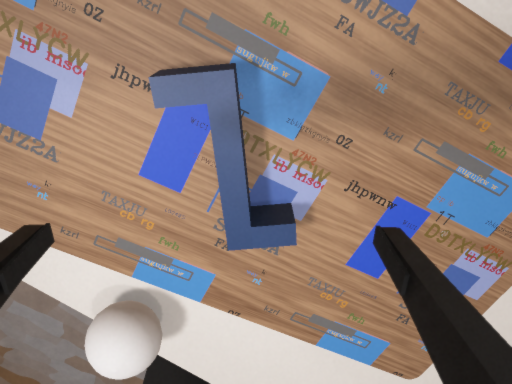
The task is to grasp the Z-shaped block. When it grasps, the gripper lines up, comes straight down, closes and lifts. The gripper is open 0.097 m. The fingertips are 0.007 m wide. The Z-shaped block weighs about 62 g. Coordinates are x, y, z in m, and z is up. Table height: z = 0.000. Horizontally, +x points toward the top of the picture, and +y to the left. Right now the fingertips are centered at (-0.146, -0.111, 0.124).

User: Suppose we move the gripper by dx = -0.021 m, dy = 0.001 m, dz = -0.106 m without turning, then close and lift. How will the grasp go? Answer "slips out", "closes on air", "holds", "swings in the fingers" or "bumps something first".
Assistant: holds

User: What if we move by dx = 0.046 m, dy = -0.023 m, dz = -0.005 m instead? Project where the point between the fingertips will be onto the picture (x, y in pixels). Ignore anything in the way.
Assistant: (295, 71)

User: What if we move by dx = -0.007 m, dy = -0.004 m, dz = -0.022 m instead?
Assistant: (232, 217)
